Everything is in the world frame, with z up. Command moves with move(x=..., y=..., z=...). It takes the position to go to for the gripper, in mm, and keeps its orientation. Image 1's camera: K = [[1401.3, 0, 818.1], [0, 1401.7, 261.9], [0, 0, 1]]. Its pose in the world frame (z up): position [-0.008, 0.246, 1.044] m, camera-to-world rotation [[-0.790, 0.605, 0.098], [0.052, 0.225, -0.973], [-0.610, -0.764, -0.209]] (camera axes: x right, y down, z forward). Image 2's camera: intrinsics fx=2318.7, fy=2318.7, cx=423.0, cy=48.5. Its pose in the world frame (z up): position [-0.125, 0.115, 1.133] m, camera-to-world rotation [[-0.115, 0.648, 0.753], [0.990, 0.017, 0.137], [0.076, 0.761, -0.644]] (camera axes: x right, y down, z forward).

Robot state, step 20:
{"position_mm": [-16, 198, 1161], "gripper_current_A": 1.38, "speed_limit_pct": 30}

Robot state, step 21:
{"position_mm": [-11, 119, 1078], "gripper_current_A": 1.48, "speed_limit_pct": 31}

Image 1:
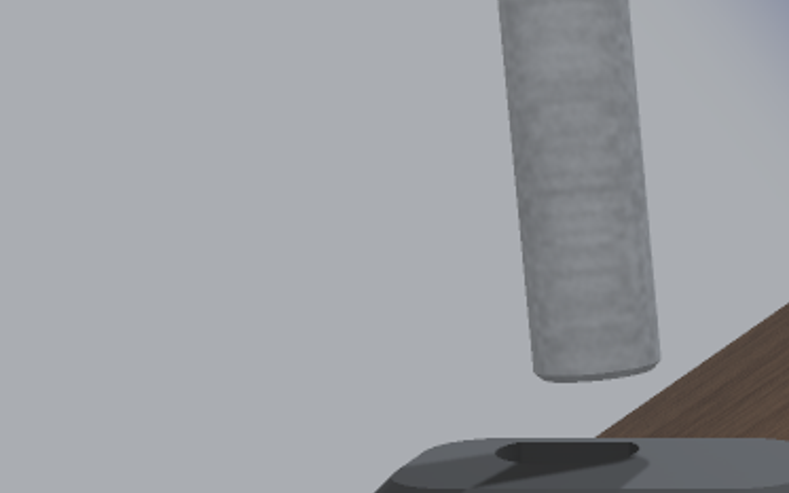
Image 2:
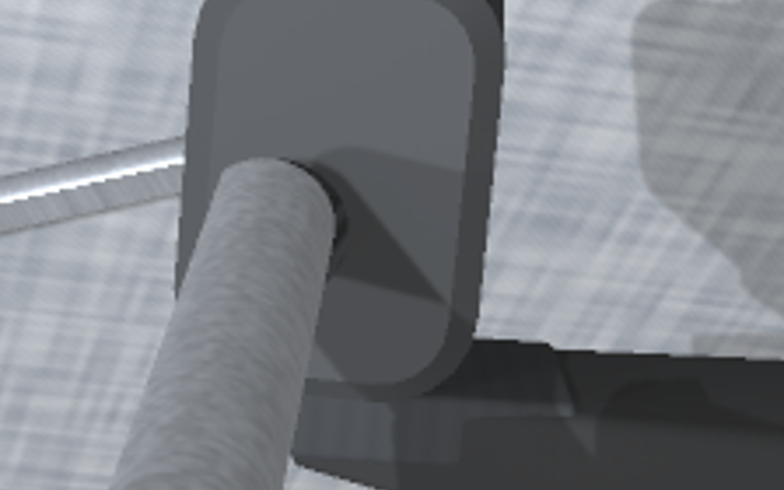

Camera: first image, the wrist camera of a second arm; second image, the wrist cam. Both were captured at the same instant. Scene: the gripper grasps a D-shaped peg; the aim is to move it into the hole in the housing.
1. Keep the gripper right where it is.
move(x=-11, y=119, z=1078)
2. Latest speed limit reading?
31%
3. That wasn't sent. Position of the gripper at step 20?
[-16, 198, 1161]
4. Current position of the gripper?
[-11, 119, 1078]
